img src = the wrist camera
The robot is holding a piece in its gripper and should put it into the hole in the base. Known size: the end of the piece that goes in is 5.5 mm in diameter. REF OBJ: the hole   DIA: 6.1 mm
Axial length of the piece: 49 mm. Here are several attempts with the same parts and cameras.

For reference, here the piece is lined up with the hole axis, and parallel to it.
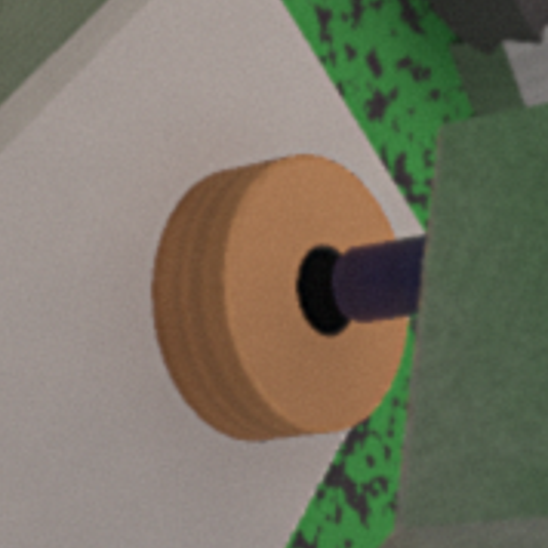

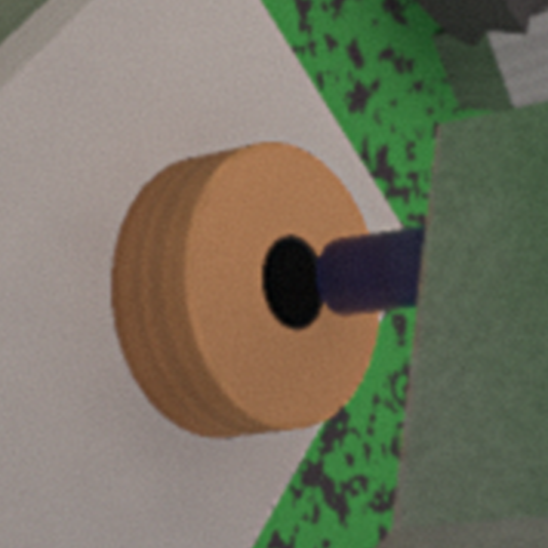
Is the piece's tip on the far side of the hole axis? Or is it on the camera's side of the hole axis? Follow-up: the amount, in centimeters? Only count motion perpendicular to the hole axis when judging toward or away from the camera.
Far side, 0.18 cm
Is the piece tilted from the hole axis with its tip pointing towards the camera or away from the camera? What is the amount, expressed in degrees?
Towards, 3.5°
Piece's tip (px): (339, 277)

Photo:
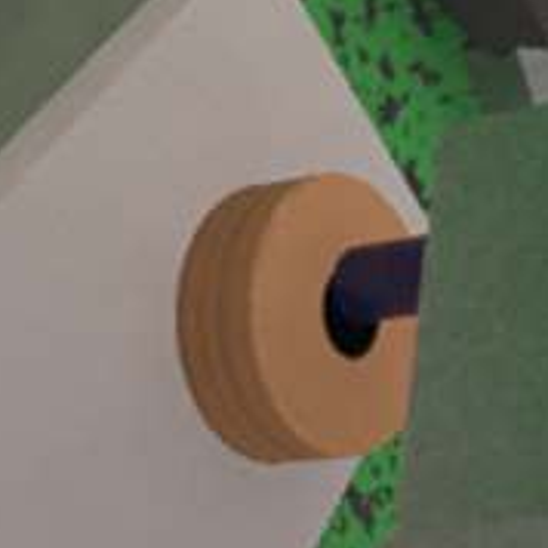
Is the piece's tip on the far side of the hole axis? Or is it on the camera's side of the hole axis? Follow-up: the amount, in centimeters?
Far side, 0.06 cm
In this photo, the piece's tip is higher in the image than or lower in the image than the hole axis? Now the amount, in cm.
Higher, 0.18 cm
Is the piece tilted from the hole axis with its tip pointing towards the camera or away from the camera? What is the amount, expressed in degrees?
Away, 0.7°
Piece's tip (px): (356, 285)

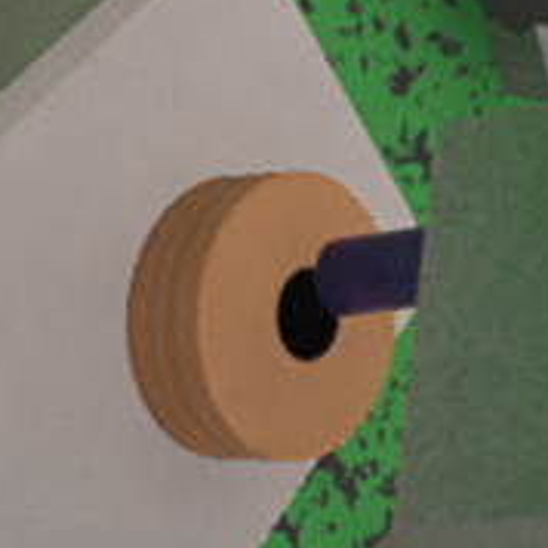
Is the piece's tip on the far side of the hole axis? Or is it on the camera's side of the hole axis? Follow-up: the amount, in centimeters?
Far side, 0.09 cm
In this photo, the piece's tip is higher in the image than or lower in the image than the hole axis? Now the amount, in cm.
Higher, 0.24 cm
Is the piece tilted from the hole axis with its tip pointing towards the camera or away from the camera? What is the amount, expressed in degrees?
Towards, 6.0°
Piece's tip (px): (336, 278)

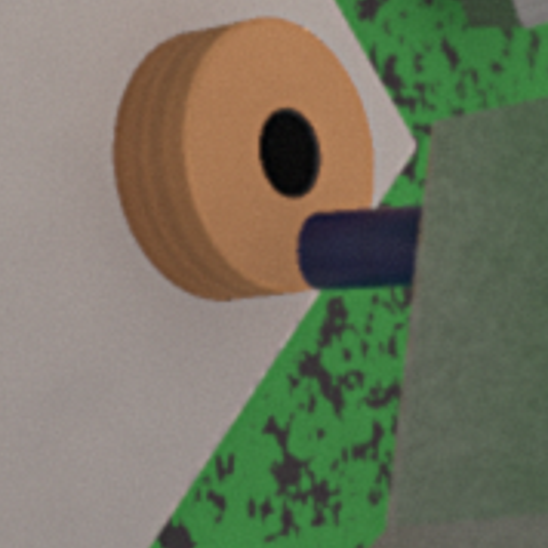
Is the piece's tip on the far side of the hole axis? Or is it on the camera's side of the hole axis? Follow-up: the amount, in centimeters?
Camera's side, 0.29 cm
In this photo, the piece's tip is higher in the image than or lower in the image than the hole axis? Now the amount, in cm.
Lower, 0.71 cm
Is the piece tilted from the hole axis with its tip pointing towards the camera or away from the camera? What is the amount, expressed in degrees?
Towards, 8.2°
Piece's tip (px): (317, 251)

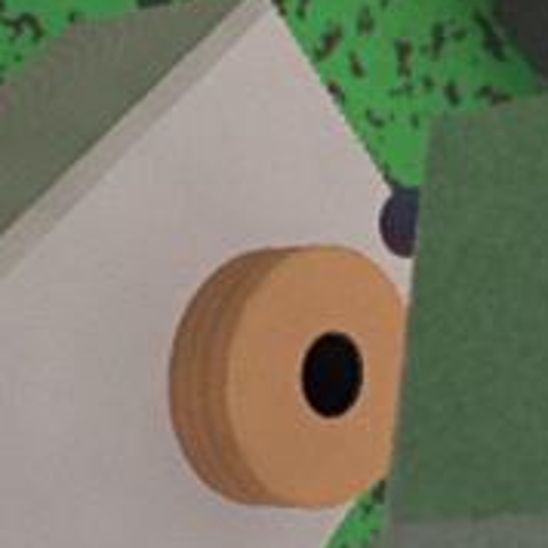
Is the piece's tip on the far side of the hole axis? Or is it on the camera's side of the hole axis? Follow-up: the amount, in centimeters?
Far side, 0.08 cm
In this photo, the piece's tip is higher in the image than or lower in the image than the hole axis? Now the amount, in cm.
Higher, 1.13 cm
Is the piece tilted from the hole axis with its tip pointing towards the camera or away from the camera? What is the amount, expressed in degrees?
Away, 7.8°
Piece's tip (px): (406, 221)

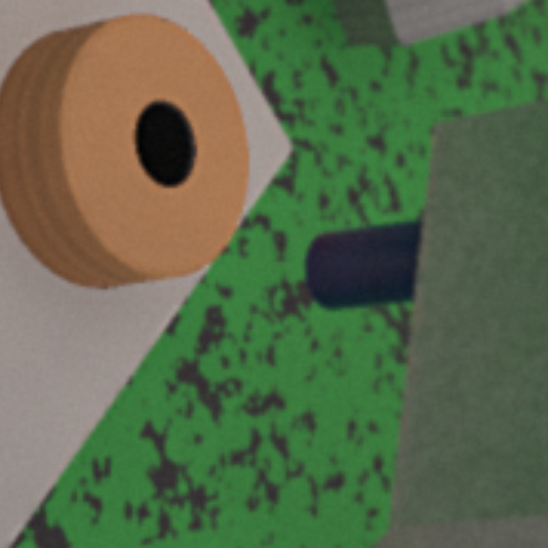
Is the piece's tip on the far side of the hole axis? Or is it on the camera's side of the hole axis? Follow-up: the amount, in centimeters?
Camera's side, 0.32 cm
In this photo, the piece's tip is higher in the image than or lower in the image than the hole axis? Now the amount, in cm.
Lower, 1.09 cm
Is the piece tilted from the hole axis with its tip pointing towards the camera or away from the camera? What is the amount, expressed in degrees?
Towards, 3.3°
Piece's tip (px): (325, 271)

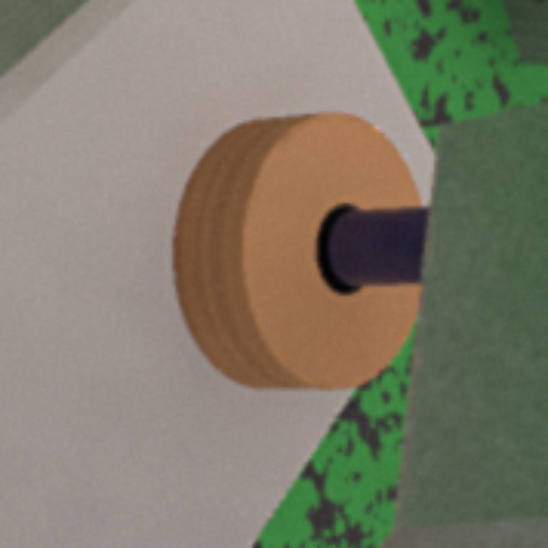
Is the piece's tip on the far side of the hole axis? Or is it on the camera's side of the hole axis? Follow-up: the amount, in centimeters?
Camera's side, 0.02 cm
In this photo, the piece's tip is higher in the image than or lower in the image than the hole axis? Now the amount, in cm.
Higher, 0.01 cm
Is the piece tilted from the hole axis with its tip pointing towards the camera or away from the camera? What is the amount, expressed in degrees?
0.0°
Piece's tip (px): (354, 248)
